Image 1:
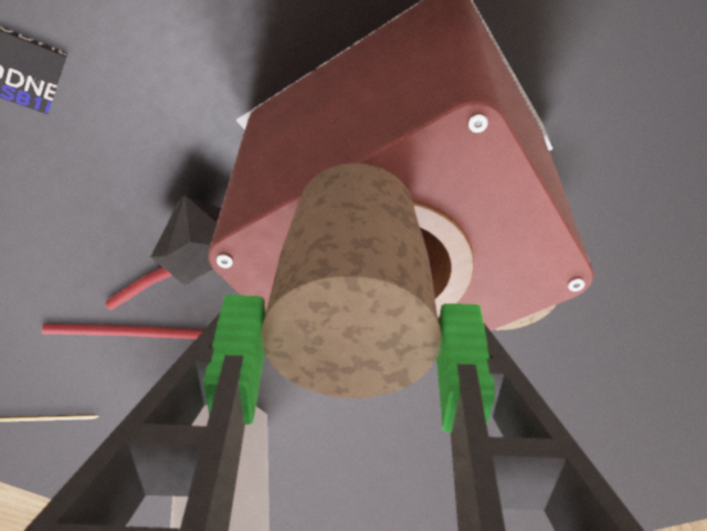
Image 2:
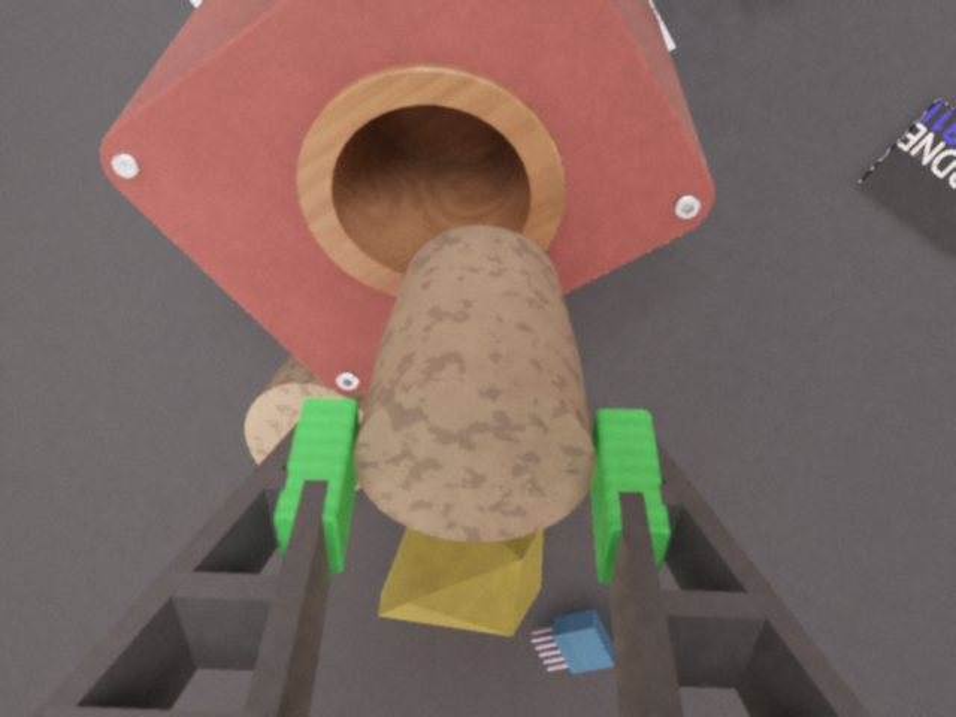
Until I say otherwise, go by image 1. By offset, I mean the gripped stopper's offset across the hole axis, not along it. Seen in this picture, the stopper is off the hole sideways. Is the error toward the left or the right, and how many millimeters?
Toward the left, 8.0 mm
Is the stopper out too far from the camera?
No
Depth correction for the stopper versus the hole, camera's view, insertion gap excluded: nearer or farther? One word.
farther
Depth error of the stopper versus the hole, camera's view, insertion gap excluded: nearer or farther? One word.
nearer
